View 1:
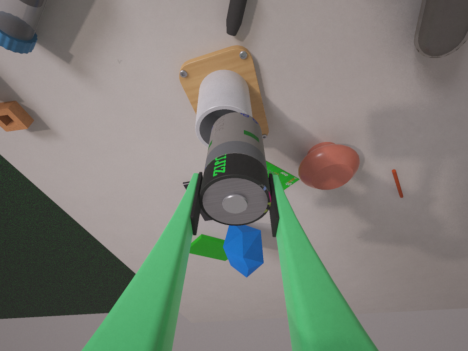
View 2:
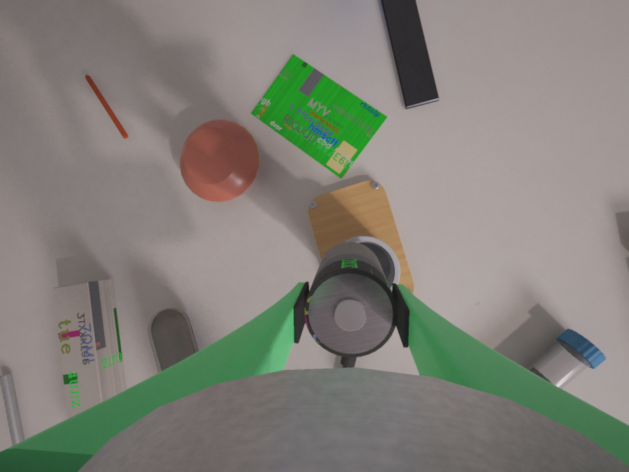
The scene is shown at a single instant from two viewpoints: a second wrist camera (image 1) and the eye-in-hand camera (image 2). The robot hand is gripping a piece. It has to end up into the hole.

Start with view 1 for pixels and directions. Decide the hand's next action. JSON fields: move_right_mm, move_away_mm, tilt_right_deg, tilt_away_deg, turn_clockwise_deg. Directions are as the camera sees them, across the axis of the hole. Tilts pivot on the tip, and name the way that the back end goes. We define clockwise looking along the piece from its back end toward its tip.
{"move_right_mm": -7.5, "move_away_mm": 0.0, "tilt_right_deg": 3, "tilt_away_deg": 10, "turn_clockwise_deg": 0}
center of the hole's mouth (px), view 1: (224, 130)
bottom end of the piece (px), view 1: (236, 135)
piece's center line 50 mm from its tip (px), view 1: (235, 187)
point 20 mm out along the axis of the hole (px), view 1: (225, 151)
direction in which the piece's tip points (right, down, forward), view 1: [0.02, -0.63, 0.77]
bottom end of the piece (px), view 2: (349, 272)
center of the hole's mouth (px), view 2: (363, 271)
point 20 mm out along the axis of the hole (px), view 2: (363, 273)
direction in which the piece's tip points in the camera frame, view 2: [0.11, -0.14, 0.98]
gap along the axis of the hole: 5.7 mm
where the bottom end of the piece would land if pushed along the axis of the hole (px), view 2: (350, 271)
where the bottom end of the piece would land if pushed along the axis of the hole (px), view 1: (236, 130)
